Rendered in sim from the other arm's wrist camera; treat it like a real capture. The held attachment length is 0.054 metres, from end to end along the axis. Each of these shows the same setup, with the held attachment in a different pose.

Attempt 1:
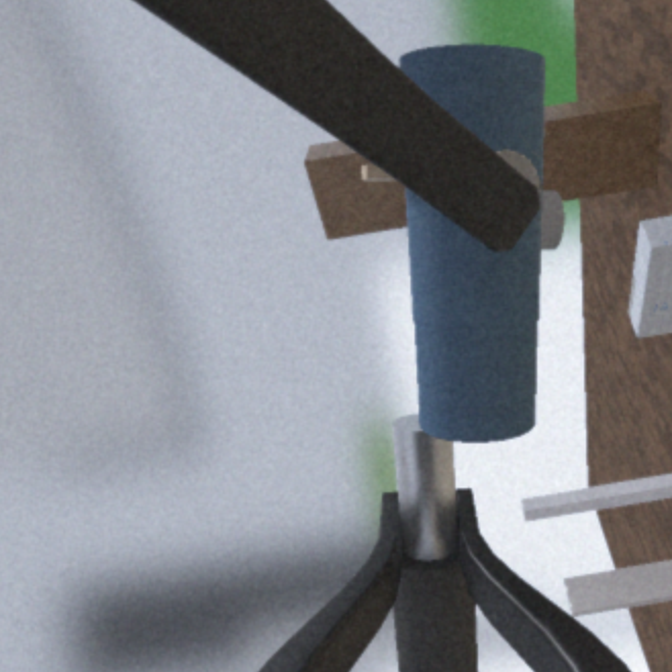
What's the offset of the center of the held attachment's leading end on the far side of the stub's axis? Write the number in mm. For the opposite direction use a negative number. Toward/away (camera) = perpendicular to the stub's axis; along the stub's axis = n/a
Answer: -7.6

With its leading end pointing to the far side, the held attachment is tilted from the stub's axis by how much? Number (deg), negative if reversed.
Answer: 0

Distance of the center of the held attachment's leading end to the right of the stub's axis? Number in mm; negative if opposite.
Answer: 9.9

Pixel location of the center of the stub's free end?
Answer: (422, 421)

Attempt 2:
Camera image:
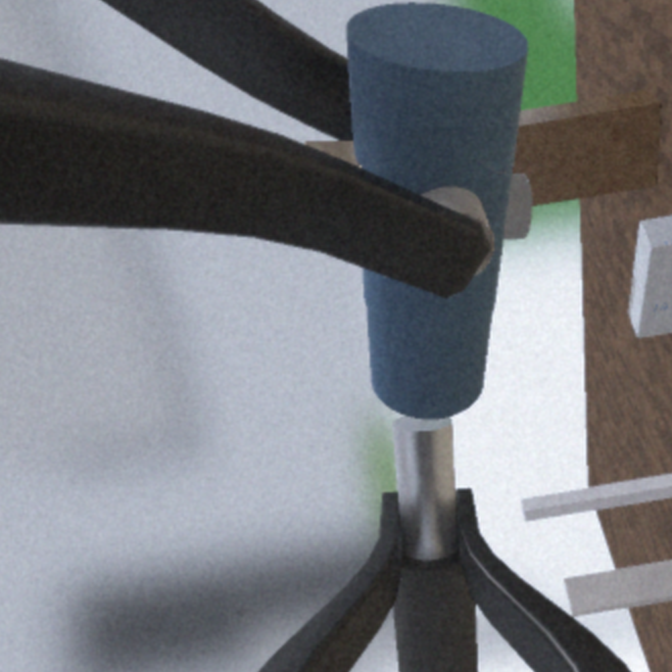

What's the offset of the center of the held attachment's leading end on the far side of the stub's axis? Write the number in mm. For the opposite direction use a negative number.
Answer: -0.3

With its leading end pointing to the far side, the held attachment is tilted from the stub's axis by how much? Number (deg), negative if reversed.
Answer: 30

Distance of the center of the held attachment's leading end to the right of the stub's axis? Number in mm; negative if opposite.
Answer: 1.5

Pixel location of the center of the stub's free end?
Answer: (422, 421)

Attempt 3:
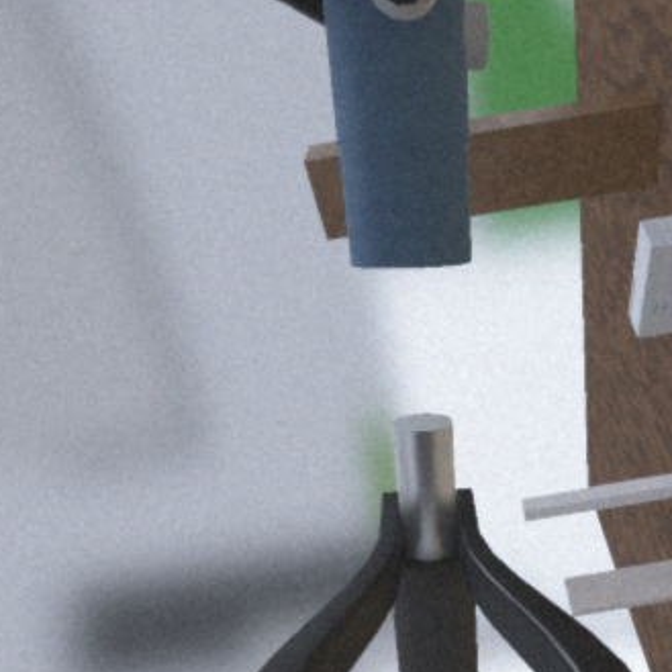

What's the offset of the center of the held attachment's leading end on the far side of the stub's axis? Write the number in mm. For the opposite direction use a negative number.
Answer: 0.0

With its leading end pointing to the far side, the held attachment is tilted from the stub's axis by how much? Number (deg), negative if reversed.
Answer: 0

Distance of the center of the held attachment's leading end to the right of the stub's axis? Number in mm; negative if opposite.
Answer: 0.0

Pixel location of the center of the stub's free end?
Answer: (422, 421)

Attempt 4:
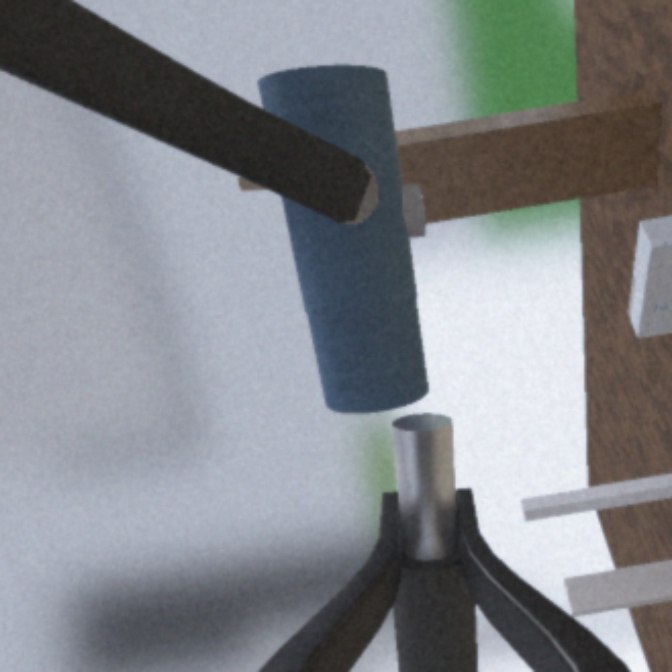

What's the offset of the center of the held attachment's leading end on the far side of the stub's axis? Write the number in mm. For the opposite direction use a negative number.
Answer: 9.6

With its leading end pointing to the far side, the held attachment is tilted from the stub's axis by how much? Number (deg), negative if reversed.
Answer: 0

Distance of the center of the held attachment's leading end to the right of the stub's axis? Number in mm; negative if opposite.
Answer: -8.0

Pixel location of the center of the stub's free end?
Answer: (422, 421)

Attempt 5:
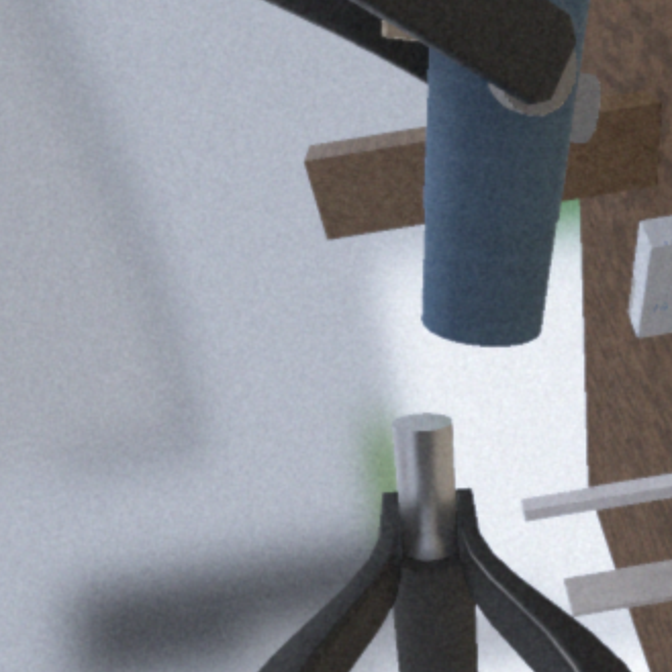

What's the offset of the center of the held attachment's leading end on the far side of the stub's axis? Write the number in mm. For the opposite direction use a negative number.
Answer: -5.3

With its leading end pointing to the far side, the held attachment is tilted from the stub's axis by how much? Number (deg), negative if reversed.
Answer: 10

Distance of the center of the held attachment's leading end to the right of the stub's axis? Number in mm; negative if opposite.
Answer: 11.2

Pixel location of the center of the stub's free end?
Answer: (422, 421)

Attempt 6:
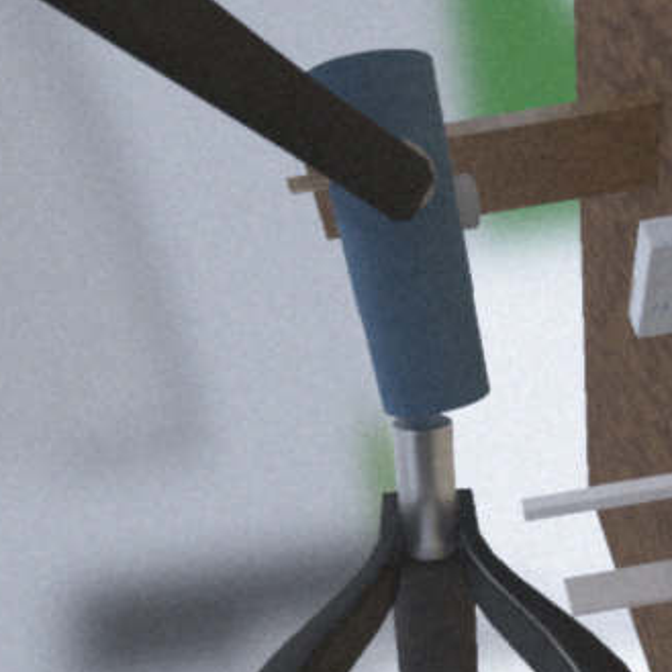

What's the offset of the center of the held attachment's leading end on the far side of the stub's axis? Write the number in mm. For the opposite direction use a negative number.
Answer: 1.8

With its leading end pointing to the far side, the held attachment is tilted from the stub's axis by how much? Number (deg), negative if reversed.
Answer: -3

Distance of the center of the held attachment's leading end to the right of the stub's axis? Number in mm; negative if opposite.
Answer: 3.0

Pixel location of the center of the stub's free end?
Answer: (422, 421)

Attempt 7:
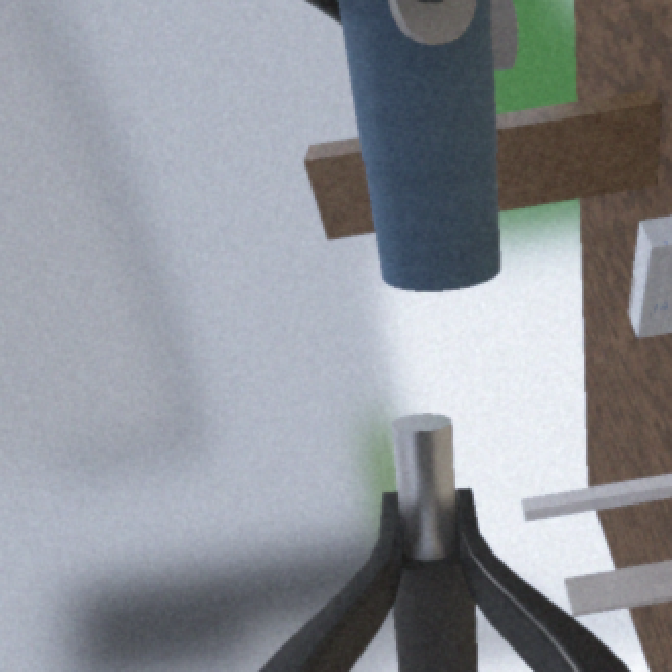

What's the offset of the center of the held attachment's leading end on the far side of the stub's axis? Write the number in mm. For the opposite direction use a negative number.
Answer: -0.9

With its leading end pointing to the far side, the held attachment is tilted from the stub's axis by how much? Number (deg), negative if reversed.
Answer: 11

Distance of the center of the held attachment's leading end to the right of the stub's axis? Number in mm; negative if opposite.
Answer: 5.0

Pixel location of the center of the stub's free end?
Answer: (422, 421)

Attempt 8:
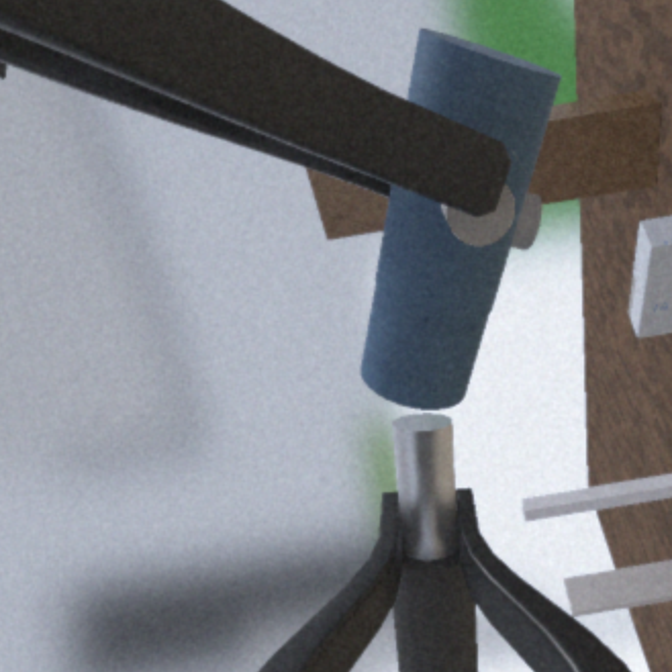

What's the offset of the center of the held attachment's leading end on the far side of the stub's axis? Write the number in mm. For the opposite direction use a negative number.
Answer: 5.3

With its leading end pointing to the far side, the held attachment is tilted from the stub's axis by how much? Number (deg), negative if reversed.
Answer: 16

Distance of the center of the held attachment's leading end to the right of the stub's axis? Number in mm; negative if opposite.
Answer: -1.1

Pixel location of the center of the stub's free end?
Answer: (422, 421)
